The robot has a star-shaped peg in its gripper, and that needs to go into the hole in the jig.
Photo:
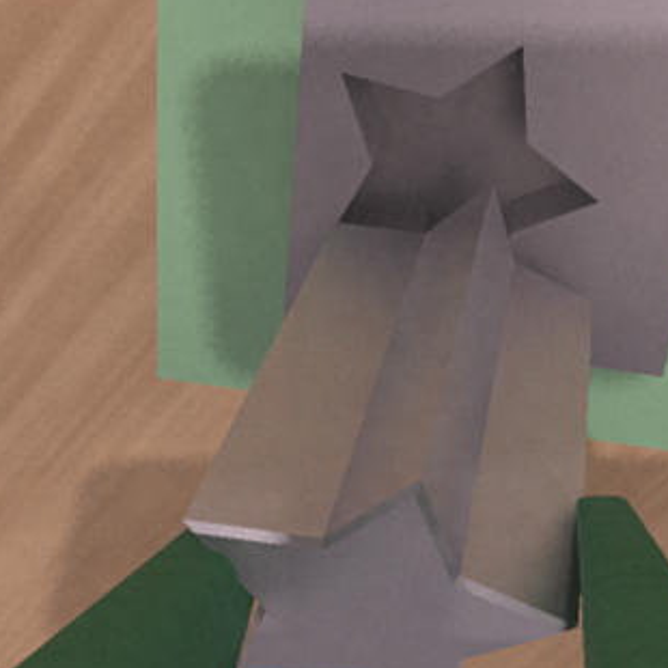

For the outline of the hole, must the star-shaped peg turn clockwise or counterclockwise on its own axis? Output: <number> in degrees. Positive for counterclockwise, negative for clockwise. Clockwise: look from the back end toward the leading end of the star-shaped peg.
-10
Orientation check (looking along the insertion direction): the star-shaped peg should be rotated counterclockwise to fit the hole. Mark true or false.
False
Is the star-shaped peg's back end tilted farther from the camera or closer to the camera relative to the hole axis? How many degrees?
farther, 11 degrees
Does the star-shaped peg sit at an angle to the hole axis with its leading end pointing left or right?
right
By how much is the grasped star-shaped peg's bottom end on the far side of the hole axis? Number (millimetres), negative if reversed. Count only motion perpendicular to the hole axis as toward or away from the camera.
+15.9
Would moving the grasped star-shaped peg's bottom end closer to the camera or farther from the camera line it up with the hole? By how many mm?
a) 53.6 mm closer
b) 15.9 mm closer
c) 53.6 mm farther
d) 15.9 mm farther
b
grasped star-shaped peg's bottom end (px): [454, 293]
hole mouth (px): [454, 178]
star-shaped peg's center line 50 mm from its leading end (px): [382, 571]
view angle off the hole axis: 19 degrees
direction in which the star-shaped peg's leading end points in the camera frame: [0.09, -0.56, 0.82]
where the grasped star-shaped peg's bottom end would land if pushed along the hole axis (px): [457, 276]
